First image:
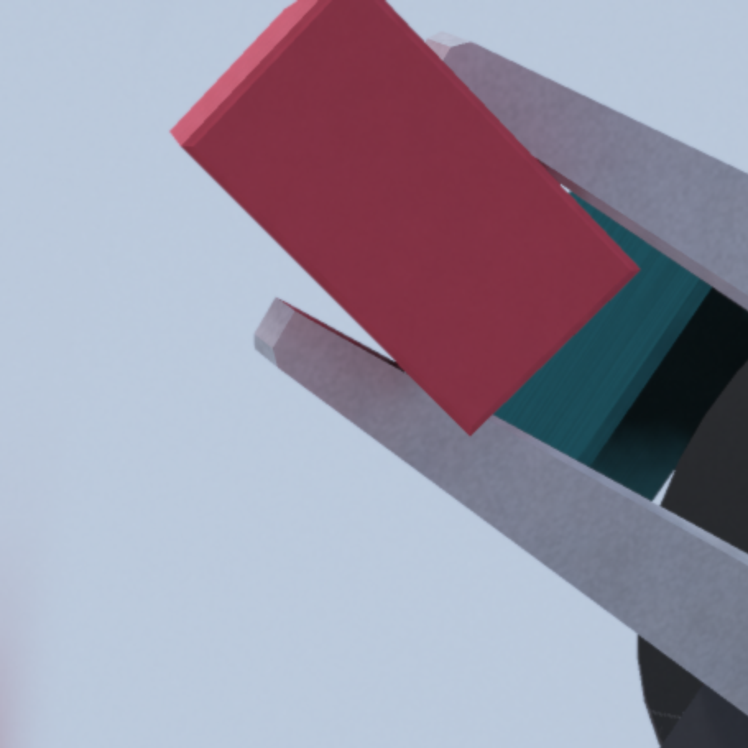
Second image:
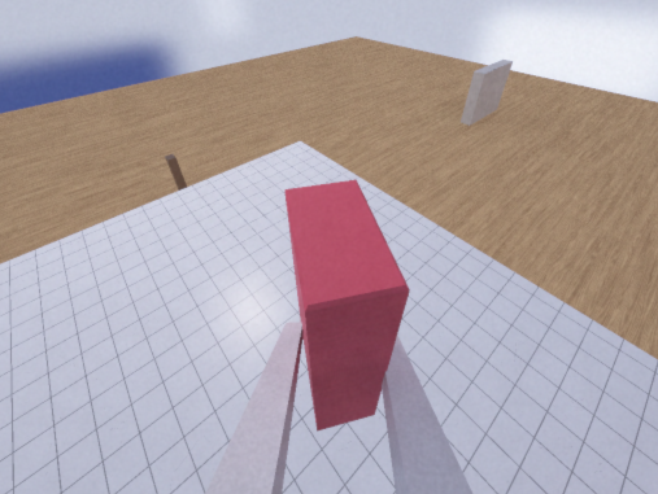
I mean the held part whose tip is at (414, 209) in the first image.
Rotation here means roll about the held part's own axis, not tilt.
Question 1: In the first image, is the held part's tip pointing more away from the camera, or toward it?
Toward
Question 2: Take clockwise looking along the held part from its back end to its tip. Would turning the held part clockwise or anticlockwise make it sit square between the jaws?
Clockwise
